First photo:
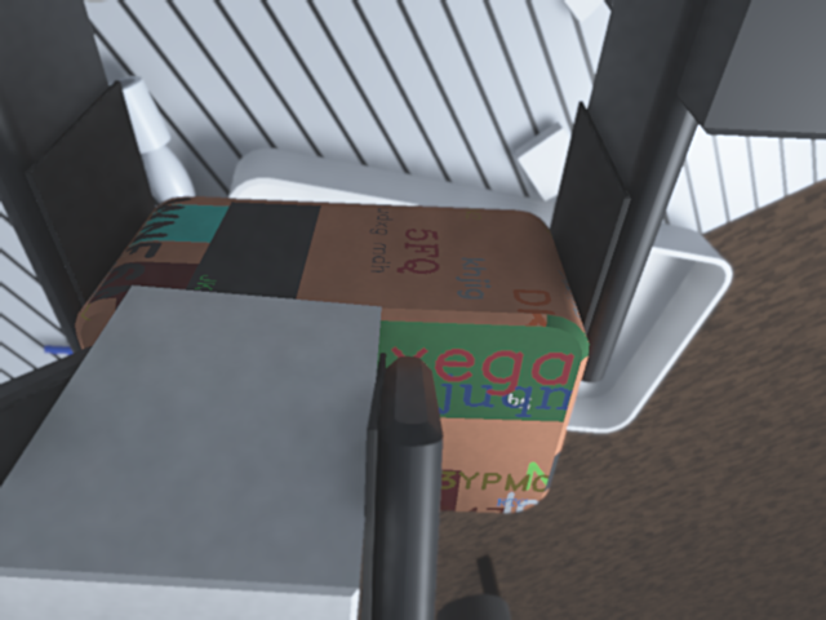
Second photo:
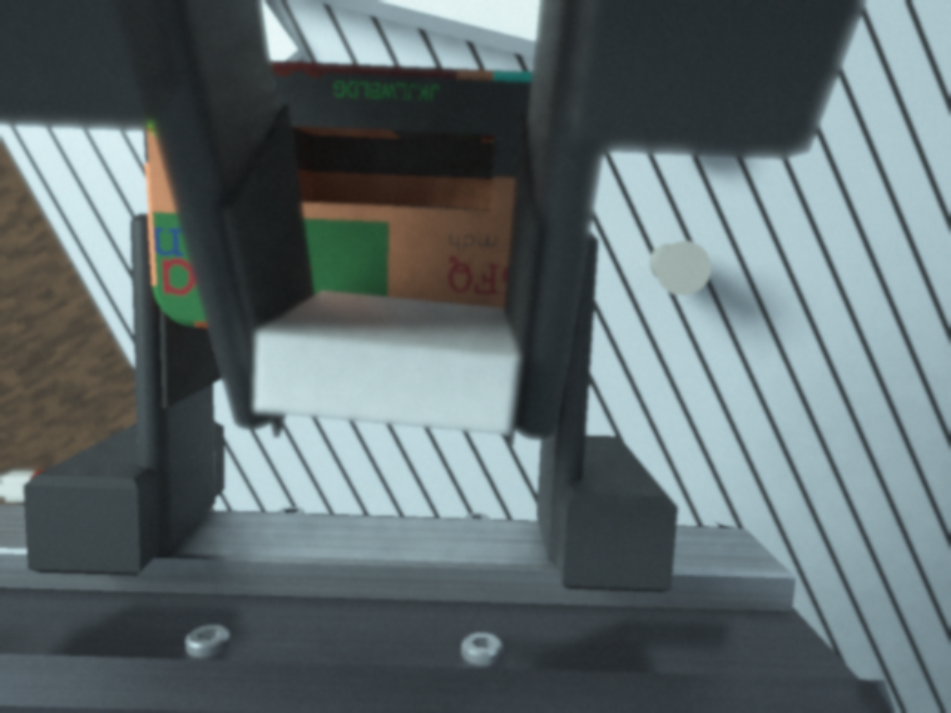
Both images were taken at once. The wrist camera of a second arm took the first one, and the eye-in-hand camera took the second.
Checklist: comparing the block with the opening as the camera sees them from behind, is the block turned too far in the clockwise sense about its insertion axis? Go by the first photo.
Yes
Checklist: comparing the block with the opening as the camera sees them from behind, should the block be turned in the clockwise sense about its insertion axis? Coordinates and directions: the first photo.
No
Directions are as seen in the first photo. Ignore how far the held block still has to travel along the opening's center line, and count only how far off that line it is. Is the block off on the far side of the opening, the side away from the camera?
No
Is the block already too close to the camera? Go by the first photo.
Yes
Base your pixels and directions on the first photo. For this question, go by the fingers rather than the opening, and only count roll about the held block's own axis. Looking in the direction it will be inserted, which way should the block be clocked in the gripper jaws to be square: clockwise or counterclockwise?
Counterclockwise
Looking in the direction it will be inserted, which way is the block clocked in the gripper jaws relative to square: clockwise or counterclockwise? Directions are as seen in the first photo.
Clockwise
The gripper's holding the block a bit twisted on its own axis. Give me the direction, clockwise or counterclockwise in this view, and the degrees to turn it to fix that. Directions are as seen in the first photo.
Counterclockwise, 3°
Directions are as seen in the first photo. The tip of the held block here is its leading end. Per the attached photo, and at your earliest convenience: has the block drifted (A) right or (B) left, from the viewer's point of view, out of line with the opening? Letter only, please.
B
